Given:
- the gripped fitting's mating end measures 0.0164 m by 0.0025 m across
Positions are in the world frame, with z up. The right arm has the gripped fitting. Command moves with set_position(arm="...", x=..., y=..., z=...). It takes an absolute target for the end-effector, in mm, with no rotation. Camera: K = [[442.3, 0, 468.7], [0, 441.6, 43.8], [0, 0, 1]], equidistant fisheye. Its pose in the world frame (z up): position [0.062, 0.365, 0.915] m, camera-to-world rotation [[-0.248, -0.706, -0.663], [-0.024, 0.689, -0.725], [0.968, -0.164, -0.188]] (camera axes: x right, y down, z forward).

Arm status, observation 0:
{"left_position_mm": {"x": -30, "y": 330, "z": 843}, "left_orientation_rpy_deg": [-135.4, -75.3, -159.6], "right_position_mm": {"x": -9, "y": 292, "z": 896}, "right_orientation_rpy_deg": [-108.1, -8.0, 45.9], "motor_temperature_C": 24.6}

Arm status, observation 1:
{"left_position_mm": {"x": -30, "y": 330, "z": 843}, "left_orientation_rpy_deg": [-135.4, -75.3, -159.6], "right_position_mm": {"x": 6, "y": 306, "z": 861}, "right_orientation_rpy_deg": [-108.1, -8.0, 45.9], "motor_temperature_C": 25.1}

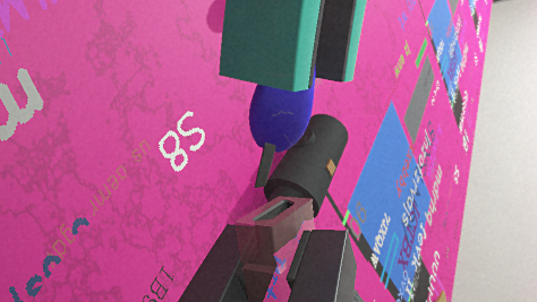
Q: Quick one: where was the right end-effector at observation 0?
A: {"x": -9, "y": 292, "z": 896}
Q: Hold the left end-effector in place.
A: set_position(arm="left", x=-30, y=330, z=843)
